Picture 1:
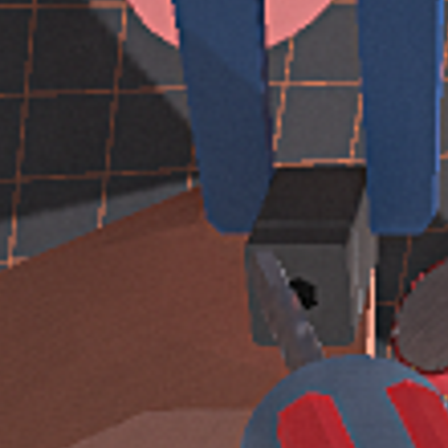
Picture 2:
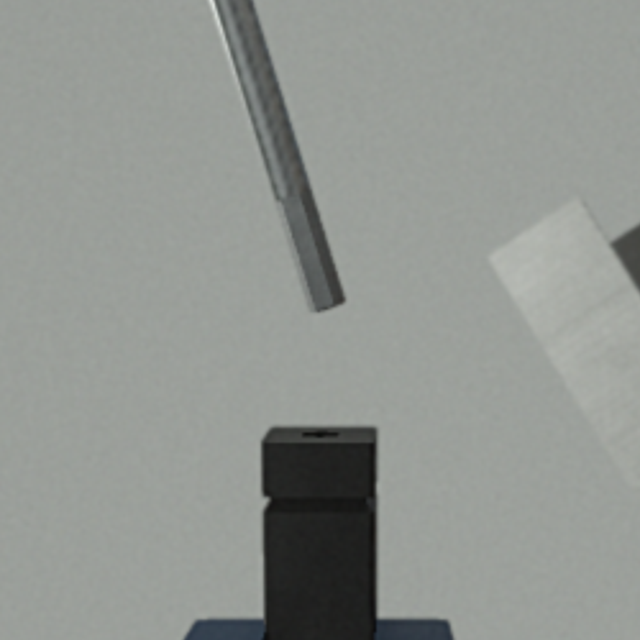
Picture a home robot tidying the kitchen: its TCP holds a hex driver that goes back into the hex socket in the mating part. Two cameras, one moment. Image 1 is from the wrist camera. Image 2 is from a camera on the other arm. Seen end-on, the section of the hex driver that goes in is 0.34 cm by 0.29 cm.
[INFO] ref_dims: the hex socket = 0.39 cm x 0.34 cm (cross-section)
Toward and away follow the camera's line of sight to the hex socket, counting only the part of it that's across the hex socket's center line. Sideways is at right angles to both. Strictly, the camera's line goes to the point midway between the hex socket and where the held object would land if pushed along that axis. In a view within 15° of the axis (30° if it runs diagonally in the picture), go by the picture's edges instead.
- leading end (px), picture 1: (262, 265)
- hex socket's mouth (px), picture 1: (299, 295)
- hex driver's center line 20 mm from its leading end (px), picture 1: (296, 340)
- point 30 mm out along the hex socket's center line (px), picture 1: (256, 425)
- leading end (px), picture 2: (328, 308)
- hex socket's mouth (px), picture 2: (320, 434)
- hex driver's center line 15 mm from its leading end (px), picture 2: (274, 137)
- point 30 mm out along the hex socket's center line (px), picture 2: (316, 102)
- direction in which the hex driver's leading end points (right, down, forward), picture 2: [0.29, 0.93, 0.23]
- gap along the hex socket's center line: 0.0122 m
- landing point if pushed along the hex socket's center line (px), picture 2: (329, 447)
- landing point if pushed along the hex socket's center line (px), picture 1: (279, 218)

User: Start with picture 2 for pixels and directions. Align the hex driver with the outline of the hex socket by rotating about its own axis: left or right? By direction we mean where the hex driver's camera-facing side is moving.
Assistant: left

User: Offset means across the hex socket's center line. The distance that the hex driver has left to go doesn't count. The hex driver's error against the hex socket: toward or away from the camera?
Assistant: Toward

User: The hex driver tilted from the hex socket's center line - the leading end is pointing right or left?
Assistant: right

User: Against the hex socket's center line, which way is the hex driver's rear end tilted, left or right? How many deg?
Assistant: left, 17°

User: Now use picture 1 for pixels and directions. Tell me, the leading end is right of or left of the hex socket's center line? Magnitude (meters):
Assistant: left, 0.0043 m

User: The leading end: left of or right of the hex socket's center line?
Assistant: left
